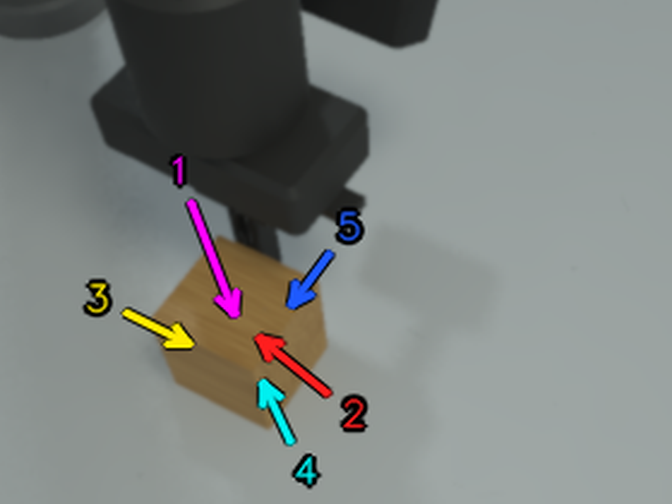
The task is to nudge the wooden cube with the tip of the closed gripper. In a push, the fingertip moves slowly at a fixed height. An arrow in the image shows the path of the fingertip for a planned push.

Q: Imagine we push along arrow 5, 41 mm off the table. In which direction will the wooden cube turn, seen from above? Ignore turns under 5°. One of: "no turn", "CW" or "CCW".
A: CW
